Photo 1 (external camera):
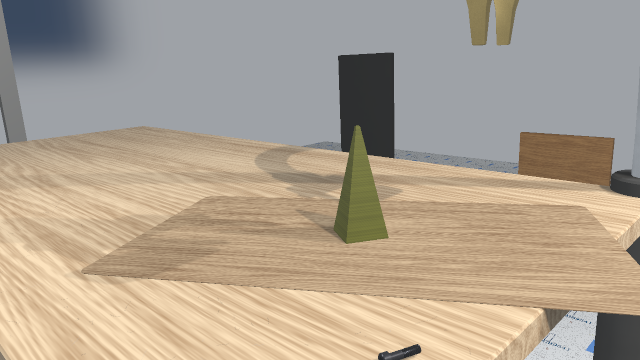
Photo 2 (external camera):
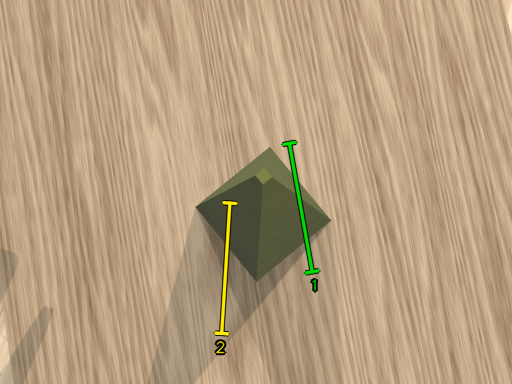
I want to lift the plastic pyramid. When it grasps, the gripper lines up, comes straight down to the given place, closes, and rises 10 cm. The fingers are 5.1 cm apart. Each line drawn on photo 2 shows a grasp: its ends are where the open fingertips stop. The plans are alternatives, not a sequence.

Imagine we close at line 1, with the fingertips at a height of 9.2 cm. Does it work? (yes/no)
no

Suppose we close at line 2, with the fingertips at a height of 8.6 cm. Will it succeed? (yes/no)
no
